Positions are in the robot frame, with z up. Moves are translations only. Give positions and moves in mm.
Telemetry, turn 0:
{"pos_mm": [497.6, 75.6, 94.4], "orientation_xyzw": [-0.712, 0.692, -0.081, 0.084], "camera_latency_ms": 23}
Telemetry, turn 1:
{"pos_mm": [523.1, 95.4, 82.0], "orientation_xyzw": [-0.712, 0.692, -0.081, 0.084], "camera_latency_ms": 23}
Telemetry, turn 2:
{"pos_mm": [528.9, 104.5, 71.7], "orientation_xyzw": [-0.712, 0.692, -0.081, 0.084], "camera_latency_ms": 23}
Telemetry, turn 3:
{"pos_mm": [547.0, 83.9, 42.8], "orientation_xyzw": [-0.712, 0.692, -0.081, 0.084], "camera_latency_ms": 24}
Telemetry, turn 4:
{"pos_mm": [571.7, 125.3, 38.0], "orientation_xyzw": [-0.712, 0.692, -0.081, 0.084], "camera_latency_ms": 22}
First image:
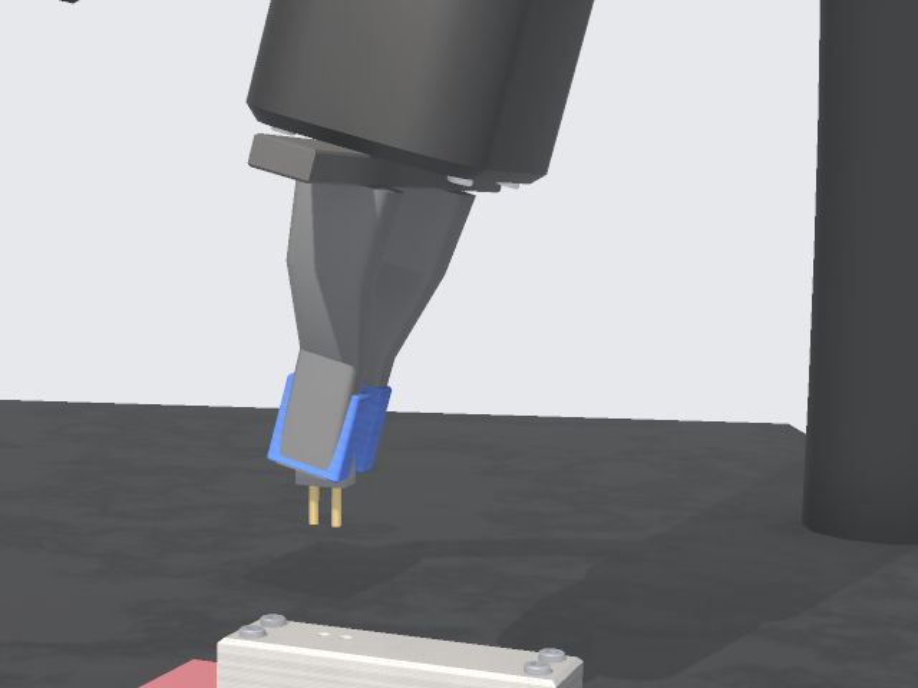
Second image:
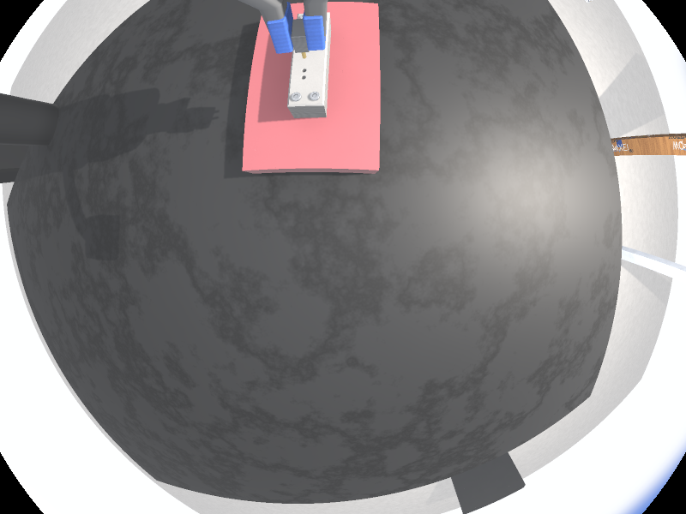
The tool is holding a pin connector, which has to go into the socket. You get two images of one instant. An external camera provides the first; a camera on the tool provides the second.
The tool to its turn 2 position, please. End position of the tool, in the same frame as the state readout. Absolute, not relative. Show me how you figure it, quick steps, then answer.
Now at [571.7, 125.3, 38.0]
Move by [-42.8, -20.8, 33.7]
x: 571.7 - 42.8 = 528.9
y: 125.3 - 20.8 = 104.5
z: 38.0 + 33.7 = 71.7
Final answer: [528.9, 104.5, 71.7]

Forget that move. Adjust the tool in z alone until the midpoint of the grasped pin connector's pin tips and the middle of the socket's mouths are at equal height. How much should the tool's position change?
[0.0, 0.0, -24.8]

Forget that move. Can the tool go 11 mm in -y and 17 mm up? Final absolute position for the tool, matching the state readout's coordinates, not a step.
[571.7, 114.3, 55.0]
